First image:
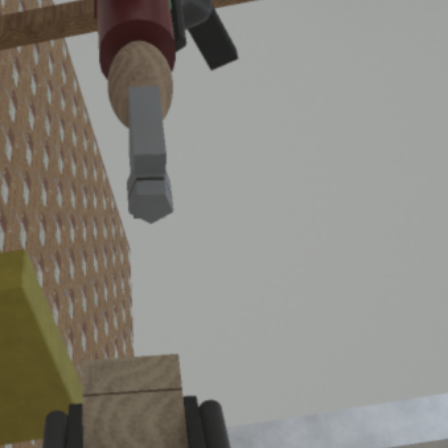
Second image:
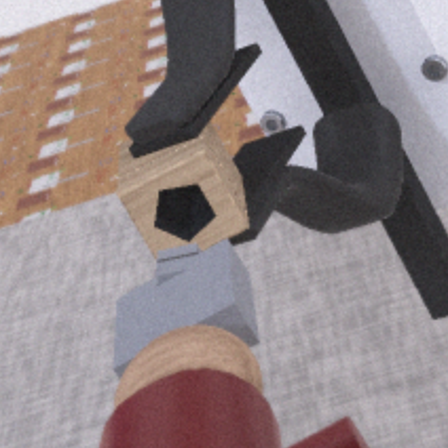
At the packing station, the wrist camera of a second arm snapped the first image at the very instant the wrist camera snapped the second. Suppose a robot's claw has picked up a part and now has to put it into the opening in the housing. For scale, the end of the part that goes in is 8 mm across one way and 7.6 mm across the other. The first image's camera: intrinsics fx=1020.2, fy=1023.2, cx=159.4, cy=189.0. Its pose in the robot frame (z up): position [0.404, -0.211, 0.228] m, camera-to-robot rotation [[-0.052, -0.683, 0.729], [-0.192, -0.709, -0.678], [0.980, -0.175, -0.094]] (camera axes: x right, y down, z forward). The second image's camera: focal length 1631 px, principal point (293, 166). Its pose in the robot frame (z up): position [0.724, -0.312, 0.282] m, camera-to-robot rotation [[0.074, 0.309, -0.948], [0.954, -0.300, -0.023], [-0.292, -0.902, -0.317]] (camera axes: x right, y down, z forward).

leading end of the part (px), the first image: (151, 208)
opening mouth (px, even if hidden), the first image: (132, 385)
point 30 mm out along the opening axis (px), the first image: (123, 242)
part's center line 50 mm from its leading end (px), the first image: (136, 44)
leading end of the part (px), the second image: (182, 270)
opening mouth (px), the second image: (183, 211)
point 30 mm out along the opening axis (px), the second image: (187, 292)
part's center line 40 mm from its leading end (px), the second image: (188, 419)
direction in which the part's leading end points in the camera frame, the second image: [-0.08, -0.33, 0.94]
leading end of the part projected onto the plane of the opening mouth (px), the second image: (179, 175)
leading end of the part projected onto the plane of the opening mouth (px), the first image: (166, 374)
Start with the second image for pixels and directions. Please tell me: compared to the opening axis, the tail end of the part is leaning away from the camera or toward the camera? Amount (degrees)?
0.0 degrees
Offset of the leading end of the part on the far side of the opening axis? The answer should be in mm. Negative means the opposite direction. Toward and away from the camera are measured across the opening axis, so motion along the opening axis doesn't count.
-6
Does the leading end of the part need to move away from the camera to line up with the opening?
yes
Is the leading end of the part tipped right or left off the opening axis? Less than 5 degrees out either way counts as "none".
none
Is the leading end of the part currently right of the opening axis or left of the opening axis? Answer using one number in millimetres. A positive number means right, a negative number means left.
0
